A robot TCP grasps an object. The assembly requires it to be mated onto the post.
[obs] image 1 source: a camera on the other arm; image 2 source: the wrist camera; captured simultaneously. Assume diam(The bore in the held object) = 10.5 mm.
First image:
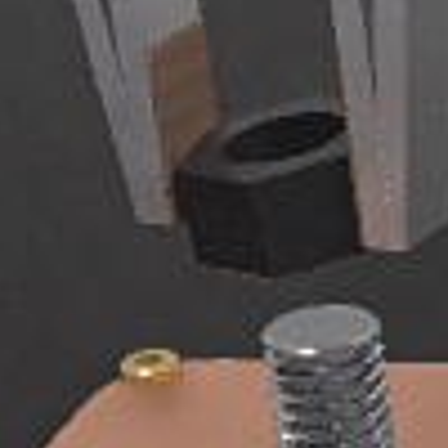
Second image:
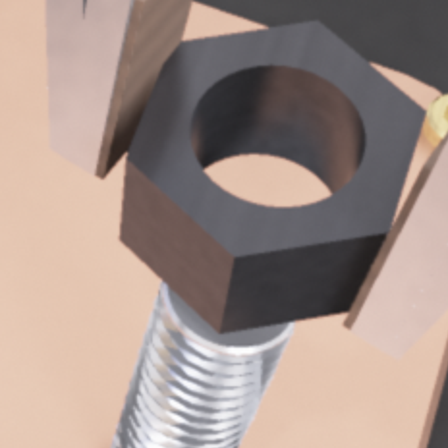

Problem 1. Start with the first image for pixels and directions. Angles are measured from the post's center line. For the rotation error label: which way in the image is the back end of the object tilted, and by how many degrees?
Left, 6°
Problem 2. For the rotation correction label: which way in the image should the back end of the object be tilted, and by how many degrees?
Right, 6°
